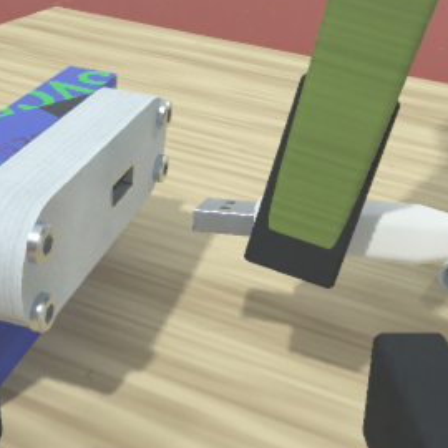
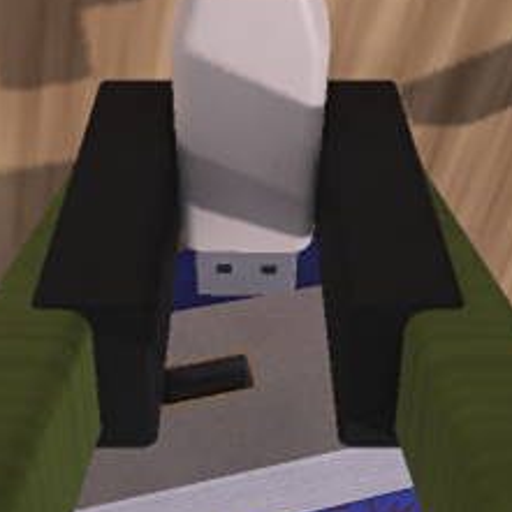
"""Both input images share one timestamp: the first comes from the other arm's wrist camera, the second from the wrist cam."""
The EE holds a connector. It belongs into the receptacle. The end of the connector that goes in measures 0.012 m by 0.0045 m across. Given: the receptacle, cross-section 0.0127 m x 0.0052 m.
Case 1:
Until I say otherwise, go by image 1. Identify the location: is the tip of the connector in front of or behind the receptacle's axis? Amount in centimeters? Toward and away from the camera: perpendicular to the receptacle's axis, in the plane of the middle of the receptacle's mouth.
0.4 cm in front
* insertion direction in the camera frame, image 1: [-0.95, -0.21, 0.21]
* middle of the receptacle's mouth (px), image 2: (205, 379)
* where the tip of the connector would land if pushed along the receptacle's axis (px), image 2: (241, 371)
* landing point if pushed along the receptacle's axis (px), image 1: (113, 195)
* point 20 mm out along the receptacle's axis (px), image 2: (205, 279)
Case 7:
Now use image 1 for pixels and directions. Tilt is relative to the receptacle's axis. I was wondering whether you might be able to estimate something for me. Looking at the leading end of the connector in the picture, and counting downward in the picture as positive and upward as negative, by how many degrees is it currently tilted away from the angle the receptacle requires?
+6°
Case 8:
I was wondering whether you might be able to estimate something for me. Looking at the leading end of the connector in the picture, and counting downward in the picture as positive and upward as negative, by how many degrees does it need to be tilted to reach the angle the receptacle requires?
-6°
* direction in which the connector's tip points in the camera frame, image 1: [-0.97, -0.10, 0.23]
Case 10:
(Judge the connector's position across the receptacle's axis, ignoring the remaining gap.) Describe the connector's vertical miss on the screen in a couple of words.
Too far down
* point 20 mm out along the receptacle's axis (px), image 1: (213, 204)
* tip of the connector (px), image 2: (245, 280)
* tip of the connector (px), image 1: (199, 213)
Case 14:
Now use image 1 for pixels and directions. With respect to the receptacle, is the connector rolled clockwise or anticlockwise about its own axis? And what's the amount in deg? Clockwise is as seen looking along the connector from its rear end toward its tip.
14° clockwise
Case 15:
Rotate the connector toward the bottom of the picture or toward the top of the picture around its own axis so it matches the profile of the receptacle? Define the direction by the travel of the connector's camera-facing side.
down
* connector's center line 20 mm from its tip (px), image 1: (299, 222)
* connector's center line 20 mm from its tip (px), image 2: (247, 175)
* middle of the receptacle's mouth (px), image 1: (122, 185)
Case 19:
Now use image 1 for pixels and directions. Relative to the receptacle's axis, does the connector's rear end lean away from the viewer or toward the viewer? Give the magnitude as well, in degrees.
0°
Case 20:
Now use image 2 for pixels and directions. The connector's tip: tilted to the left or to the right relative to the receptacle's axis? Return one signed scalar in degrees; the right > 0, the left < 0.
+1
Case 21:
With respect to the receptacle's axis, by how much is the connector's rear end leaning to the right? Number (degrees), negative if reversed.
-1
